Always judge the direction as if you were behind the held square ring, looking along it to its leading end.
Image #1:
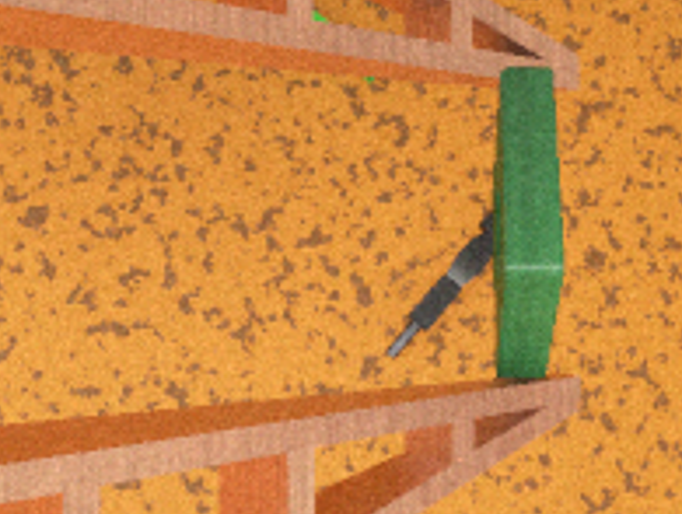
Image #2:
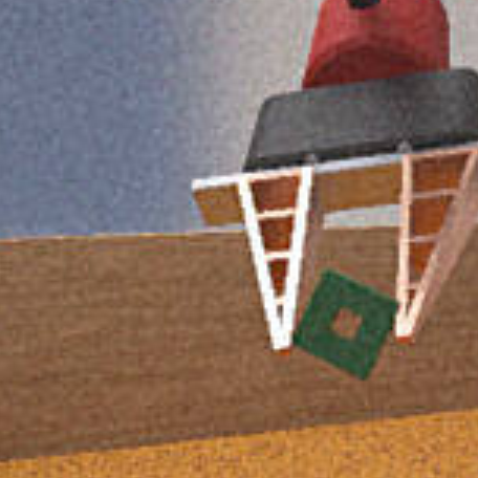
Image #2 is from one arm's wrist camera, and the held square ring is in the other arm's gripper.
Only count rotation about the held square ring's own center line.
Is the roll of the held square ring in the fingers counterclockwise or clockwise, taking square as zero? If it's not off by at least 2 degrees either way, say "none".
Counterclockwise
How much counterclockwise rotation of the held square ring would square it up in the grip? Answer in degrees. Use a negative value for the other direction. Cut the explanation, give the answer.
-32
